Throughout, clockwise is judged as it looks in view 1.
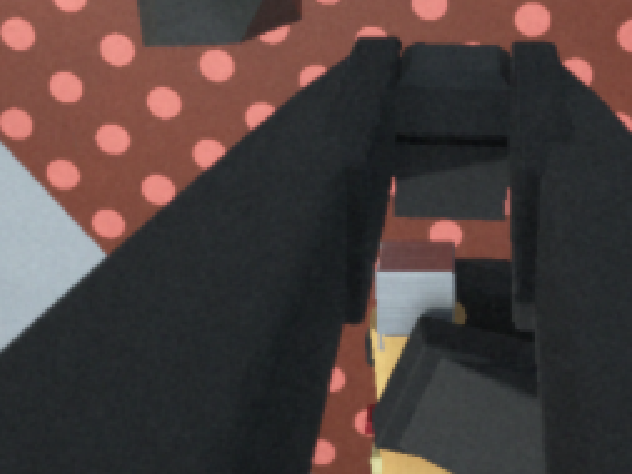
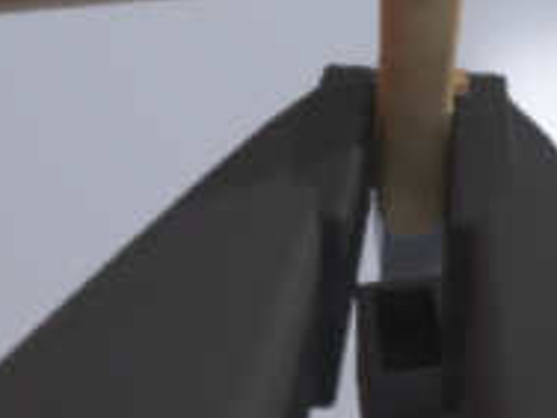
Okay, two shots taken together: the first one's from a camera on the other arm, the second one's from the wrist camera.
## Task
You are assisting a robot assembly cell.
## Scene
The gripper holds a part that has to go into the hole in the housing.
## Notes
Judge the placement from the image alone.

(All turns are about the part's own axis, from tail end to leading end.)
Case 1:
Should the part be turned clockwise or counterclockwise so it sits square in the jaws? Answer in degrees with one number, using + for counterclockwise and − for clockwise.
11.3

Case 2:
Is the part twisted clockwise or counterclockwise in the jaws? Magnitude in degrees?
11.3° clockwise
